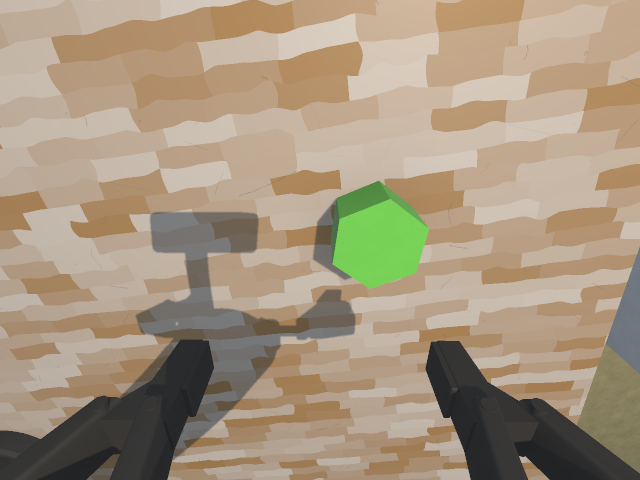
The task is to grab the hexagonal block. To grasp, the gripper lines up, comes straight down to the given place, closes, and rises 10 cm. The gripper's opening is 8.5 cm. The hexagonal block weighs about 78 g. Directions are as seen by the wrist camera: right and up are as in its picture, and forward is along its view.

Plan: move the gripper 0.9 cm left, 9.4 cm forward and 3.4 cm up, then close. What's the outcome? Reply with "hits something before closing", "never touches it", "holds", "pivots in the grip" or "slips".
hits something before closing
